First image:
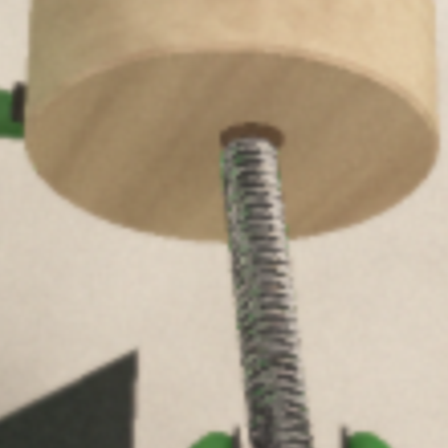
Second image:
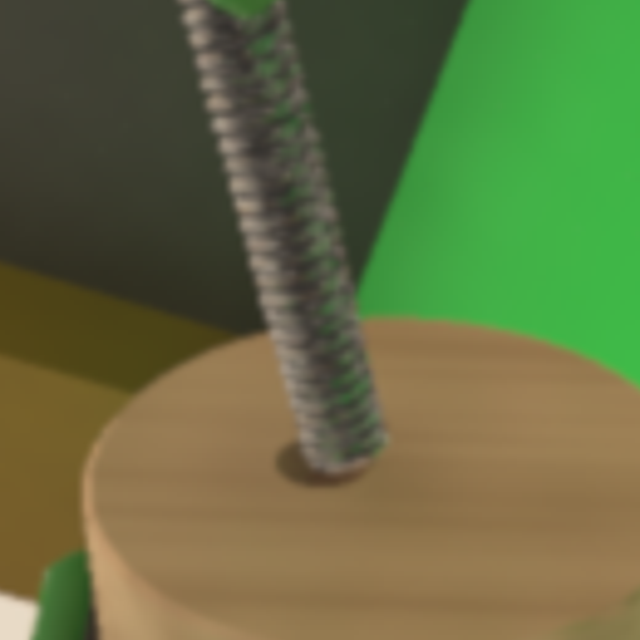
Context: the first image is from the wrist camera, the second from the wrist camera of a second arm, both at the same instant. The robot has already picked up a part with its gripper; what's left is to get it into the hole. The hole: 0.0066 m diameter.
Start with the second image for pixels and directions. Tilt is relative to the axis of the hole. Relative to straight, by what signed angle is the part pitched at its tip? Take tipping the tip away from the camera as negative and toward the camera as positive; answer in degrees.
+2°
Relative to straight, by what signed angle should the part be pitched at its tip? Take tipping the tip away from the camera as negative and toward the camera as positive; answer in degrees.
-2°
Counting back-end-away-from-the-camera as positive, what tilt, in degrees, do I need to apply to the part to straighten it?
-2 degrees
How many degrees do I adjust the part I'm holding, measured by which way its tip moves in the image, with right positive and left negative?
-12°
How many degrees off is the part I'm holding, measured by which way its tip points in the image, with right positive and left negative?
12°
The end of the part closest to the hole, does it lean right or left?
It leans right.
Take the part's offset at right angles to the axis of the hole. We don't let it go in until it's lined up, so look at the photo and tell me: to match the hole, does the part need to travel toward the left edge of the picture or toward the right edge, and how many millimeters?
Toward the left edge, 1.7 mm
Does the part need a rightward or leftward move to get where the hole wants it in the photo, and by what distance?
Leftward, 1.7 mm
